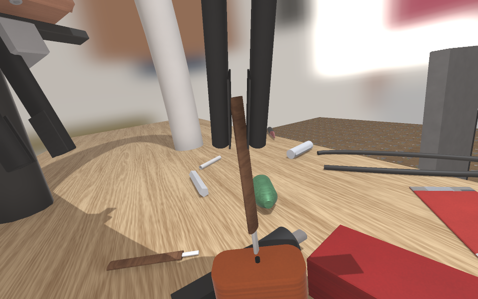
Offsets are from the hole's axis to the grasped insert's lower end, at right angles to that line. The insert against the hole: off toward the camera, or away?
away
